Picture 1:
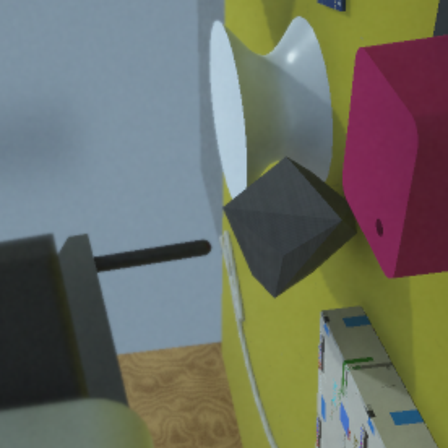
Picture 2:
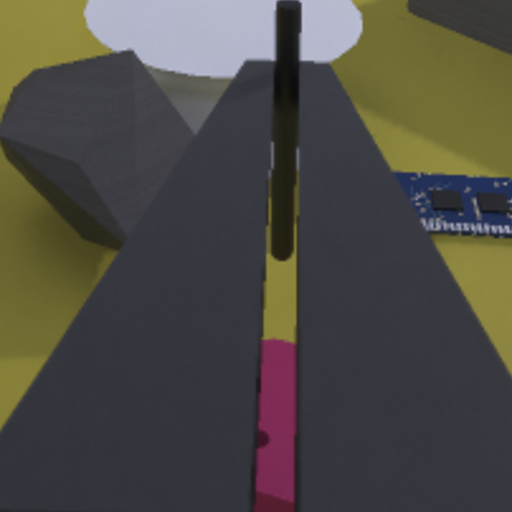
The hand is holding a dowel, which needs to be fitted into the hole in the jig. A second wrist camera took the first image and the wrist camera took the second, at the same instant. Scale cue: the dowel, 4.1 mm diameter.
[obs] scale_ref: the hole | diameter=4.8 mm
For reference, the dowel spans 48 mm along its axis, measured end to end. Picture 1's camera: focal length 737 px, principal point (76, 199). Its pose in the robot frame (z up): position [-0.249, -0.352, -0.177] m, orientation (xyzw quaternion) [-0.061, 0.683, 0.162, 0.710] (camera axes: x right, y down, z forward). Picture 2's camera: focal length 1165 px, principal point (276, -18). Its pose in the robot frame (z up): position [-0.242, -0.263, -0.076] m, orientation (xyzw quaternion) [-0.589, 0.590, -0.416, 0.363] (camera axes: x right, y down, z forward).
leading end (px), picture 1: (211, 246)
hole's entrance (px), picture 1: (379, 227)
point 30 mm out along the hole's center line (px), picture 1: (259, 243)
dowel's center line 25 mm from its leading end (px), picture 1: (113, 261)
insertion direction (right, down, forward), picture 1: [0.99, -0.13, -0.06]
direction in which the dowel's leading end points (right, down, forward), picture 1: [0.98, -0.17, -0.09]
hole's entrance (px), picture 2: (257, 438)
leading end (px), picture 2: (281, 258)
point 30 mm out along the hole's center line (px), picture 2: (266, 309)
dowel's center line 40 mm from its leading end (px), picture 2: (287, 48)
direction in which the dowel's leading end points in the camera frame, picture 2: [-0.02, 0.93, 0.37]
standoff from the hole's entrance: 42.5 mm
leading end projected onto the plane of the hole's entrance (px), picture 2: (267, 447)
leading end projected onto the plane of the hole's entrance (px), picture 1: (382, 223)
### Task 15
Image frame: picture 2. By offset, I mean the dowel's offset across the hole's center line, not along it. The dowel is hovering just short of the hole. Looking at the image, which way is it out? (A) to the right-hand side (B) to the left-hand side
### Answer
A
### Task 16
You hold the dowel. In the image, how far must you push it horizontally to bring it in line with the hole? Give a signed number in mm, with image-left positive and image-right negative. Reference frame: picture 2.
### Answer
+2.0 mm
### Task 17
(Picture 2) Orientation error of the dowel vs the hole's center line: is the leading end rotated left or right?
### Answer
right
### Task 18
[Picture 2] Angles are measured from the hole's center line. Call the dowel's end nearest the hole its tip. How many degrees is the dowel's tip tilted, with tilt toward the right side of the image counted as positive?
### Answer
2°
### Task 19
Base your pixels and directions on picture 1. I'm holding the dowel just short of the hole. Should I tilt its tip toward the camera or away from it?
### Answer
Away from the camera.
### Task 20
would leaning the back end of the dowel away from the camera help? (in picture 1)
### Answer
no
